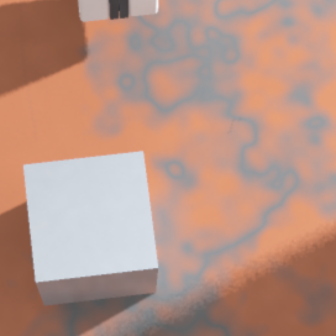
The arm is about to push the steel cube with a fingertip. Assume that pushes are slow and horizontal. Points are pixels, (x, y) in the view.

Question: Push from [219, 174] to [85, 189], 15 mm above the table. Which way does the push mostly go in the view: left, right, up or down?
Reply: left

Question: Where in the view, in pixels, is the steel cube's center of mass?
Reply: [92, 231]

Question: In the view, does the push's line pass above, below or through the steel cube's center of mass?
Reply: Above it

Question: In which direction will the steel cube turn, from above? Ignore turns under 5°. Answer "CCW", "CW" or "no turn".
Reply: CCW
